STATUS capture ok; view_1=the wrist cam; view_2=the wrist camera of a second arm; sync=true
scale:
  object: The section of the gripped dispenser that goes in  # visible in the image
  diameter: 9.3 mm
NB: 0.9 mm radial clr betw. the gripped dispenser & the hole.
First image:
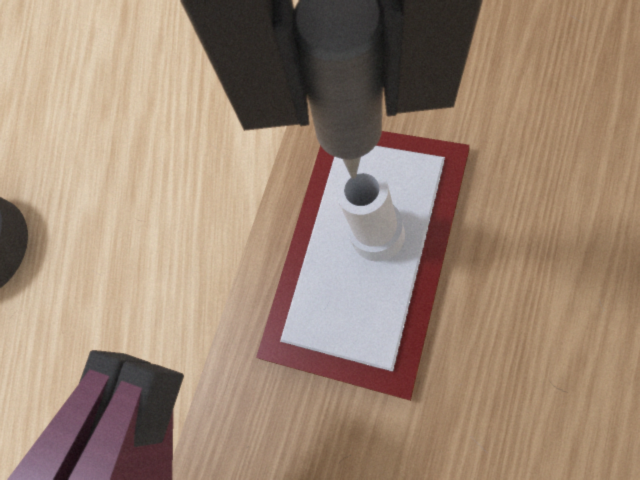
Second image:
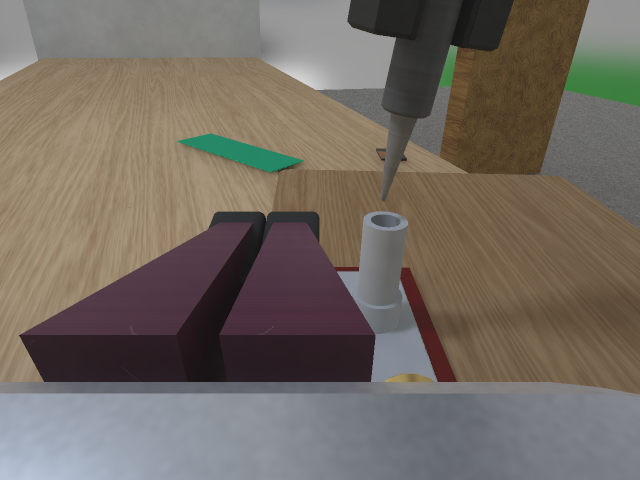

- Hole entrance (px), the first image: (361, 189)
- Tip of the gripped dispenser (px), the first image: (353, 175)
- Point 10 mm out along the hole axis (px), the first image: (357, 176)
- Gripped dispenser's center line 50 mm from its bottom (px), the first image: (345, 97)
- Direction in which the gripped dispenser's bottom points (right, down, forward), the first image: [0.09, 0.25, 0.96]
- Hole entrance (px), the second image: (385, 220)
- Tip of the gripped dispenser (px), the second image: (382, 200)
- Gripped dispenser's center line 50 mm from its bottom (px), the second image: (419, 56)
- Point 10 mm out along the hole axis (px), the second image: (388, 196)
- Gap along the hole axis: 8 mm
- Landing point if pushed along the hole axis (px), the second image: (380, 219)
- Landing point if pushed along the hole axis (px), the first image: (357, 185)

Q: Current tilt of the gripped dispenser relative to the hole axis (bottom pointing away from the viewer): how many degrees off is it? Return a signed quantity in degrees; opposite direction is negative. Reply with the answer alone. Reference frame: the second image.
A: 0

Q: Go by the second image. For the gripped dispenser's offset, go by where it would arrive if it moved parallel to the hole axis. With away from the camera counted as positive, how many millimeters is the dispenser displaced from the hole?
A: 1 mm

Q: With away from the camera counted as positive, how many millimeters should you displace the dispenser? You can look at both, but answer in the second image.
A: -1 mm

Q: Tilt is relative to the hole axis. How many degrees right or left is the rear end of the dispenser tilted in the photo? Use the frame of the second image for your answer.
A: 7° right.

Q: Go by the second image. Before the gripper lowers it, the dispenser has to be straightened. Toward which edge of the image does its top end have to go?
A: Left
